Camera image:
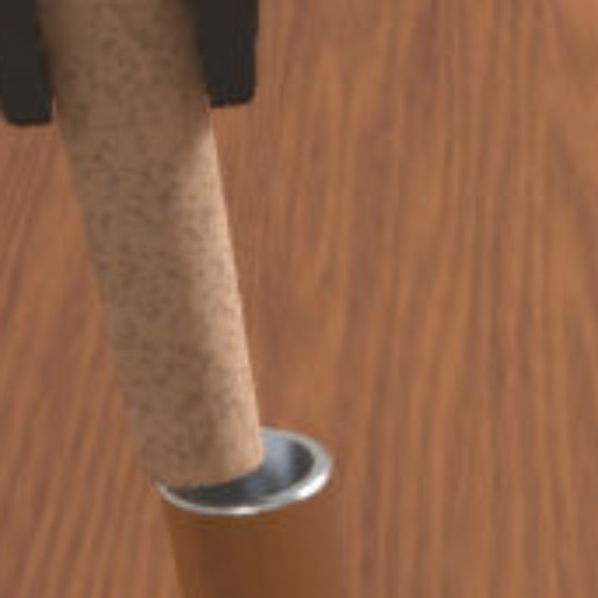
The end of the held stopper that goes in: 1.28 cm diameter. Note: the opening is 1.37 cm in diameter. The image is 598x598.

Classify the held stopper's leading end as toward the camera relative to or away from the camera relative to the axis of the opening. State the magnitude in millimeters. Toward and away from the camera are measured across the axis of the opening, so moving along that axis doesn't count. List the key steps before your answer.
Leading end at (202, 462), opening at (244, 467)
Gap along the axis ≈ 2.5 mm
Pushed straight in, it lands at (206, 484)
Its miss has a component of 11.4 px toward the camera
Scale that way ≈ 4.81 px/mm
Offset = 11.4 / 4.81 = 2.4 mm
Answer: 2.4 mm toward
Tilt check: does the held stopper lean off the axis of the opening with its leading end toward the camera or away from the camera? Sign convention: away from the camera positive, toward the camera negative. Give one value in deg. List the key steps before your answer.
Leading end at (202, 462)
30 mm back along its center line: (143, 161)
If it were straight, that would be at (147, 171)
The difference has a component of 12.2 px away from the camera
At about 4.09 px/mm, that's 12.2 / 4.09 = 3.0 mm
Its top leans asin(3.0 / 30) = 6° that way, so its leading end points toward the camera
Answer: -6
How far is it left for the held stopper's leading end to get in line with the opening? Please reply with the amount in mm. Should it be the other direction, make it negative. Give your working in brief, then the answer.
Leading end at (202, 462), opening at (244, 467)
Gap along the axis ≈ 2.5 mm
Pushed straight in, it lands at (206, 484)
Its miss has a component of 40.3 px left
Scale that way ≈ 10.35 px/mm
Offset = 40.3 / 10.35 = 3.9 mm
Answer: -3.9
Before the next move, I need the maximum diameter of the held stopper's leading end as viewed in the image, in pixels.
125
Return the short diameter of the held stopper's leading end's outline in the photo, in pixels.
46
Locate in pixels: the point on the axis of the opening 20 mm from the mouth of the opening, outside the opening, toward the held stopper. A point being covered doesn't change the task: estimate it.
(211, 282)
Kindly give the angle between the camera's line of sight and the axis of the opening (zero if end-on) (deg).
62
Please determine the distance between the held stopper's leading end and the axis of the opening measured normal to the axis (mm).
4.6
